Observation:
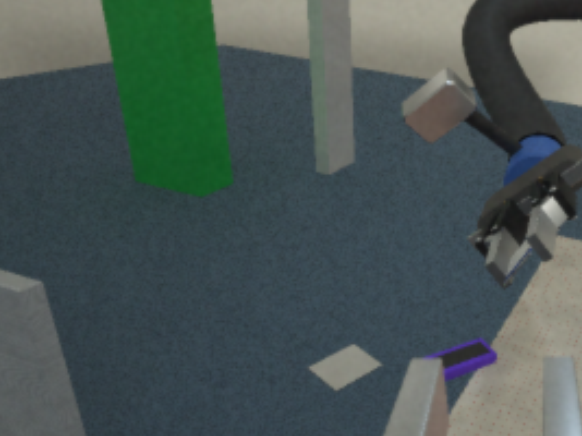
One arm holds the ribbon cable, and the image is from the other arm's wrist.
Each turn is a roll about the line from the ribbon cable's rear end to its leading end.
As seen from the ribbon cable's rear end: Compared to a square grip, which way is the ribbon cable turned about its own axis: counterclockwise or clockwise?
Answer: Clockwise
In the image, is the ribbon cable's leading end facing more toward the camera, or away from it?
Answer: Toward
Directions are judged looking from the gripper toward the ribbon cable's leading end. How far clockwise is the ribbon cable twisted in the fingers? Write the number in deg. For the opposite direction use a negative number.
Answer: +17.9
